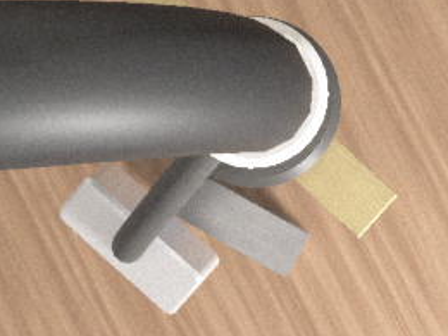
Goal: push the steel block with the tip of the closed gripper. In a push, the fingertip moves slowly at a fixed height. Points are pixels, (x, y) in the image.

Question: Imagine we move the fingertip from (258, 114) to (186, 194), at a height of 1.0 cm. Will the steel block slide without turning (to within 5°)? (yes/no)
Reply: no
